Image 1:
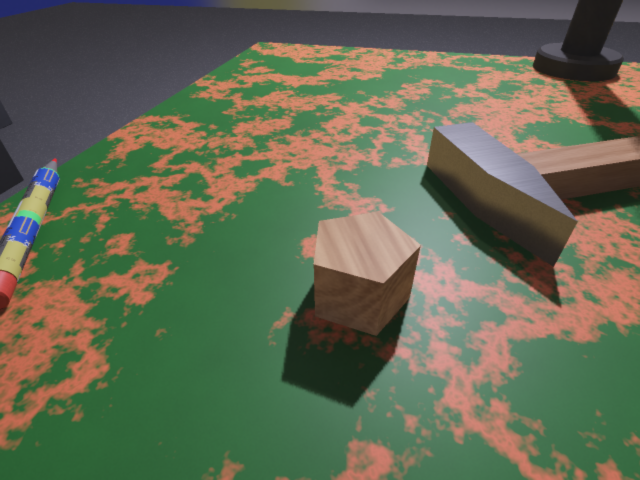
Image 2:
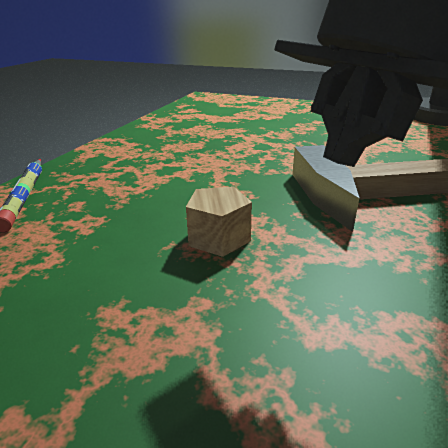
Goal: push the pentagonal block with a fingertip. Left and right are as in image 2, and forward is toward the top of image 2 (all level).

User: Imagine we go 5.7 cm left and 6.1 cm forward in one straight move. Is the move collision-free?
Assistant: Yes
